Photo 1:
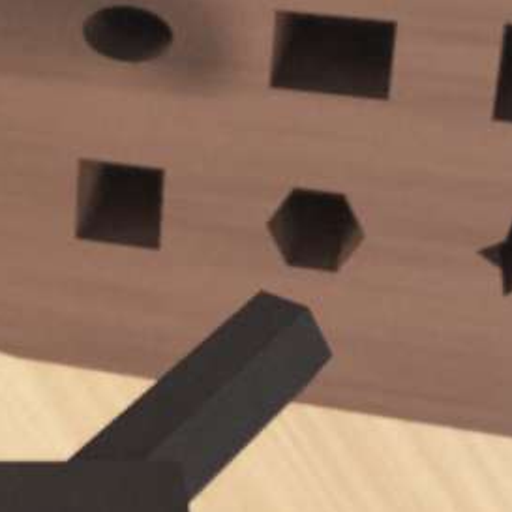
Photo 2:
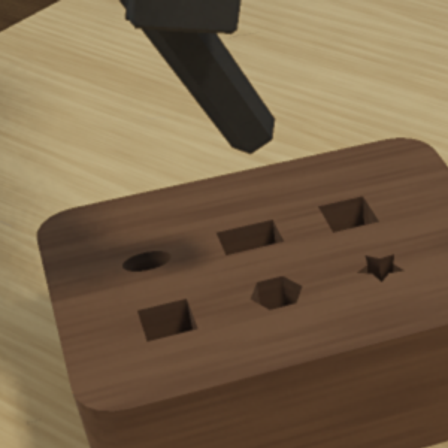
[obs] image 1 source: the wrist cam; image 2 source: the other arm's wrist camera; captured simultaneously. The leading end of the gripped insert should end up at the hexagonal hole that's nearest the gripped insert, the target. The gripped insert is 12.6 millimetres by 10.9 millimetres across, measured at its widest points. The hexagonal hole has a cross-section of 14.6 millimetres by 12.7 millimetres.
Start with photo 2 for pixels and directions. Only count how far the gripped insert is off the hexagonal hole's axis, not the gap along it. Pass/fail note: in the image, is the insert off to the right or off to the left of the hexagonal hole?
Off to the left
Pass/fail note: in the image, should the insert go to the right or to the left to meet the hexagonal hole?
To the right
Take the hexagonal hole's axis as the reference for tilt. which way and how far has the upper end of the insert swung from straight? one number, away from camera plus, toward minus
-16°
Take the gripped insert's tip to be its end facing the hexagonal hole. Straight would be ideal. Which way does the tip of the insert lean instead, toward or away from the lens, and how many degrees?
Away from the lens, 16°
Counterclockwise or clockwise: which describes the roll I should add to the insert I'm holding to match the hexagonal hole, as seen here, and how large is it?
Clockwise, 2°.
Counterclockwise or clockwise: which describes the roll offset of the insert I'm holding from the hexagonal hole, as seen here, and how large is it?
Counterclockwise, 2°.
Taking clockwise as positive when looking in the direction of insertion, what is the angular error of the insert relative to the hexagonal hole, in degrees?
-2°
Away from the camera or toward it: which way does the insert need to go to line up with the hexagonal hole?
toward
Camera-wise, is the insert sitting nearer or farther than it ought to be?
farther
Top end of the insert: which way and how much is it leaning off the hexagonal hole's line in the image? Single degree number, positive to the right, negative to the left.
-22°
